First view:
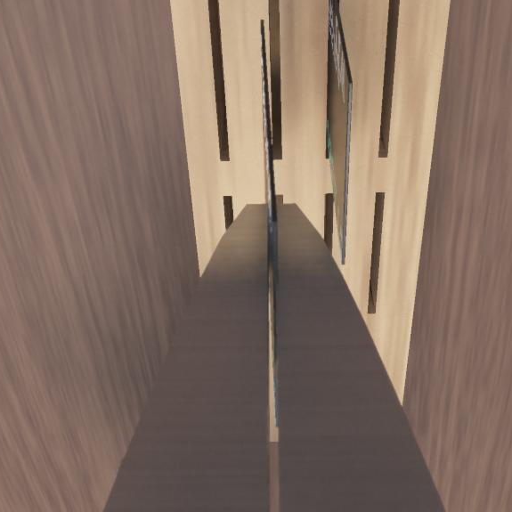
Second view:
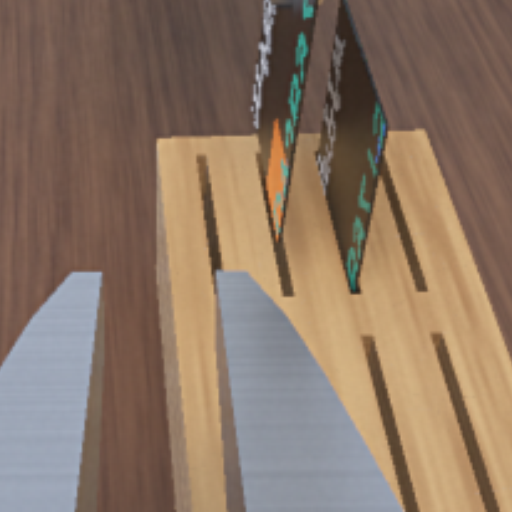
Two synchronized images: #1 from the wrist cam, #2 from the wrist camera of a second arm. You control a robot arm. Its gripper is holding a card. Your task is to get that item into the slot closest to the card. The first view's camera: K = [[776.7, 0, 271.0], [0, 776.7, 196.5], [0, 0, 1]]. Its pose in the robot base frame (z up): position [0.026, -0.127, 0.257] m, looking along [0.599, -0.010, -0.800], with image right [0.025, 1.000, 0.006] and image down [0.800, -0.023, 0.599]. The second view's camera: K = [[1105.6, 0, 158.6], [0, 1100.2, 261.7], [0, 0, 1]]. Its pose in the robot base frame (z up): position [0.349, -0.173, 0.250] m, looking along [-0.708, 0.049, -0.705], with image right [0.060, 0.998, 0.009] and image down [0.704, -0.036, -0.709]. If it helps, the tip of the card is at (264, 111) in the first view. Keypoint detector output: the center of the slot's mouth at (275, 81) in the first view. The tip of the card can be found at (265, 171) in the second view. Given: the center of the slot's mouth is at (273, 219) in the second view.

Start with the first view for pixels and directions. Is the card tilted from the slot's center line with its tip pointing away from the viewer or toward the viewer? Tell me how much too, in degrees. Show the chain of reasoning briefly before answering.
If it were straight, the card would be seen about 31° from end-on
It's seen about 29° from end-on
Its tail end leans 31 - 29 = 2° toward the viewer, so its tip points away from the viewer
=> 2° away

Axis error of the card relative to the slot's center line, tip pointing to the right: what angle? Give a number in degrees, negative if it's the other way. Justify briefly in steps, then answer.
Tip at (264, 111)
50 mm back along its center line: (270, 220)
If it were straight, that would be at (263, 223)
The difference has a component of 6.5 px to the right
At about 4.42 px/mm, that's 6.5 / 4.42 = 1.5 mm
Its tail end leans asin(1.5 / 50) = 2° that way, so its tip points to the left
=> -2

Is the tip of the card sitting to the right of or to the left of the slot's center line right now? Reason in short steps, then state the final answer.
Tip at (264, 111), slot at (275, 81)
Gap along the axis ≈ 16.9 mm
Pushed straight in, it lands at (264, 81)
Its miss has a component of 11.5 px to the left
Scale that way ≈ 3.38 px/mm
Offset = 11.5 / 3.38 = 3.4 mm
=> left

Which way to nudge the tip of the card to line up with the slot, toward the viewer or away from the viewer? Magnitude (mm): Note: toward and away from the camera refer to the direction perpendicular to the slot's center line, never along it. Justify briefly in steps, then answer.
The first view: tip at (264, 111), slot at (275, 81)
The second view: tip at (265, 171), slot at (273, 219)
Let g be the gap along the axis, d the offset away from the first view's camera, and s the offset to the right in the first view
s ≈ -3.4 mm
In the first view it looks 8.1 mm out along the axis: 0.48 g + 0.88 d + 0.01 s = 8.1
In the second view it looks 12.0 mm out along the axis: 0.74 g - 0.66 d + 0.13 s = 12.0
Solving: g = 16.9 mm, d = 0.0 mm
=> 0.0 mm
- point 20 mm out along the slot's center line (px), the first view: (276, 116)
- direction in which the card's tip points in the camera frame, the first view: [-0.03, -0.58, 0.81]
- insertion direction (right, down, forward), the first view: [-0.01, -0.60, 0.80]
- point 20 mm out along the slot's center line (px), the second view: (280, 161)
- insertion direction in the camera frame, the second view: [-0.01, 0.71, 0.70]
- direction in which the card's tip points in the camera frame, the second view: [-0.04, 0.72, 0.69]
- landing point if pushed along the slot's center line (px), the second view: (260, 220)

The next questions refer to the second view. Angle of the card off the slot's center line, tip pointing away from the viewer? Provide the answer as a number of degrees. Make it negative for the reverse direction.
-1

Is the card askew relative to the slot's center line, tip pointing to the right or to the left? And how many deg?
1° left
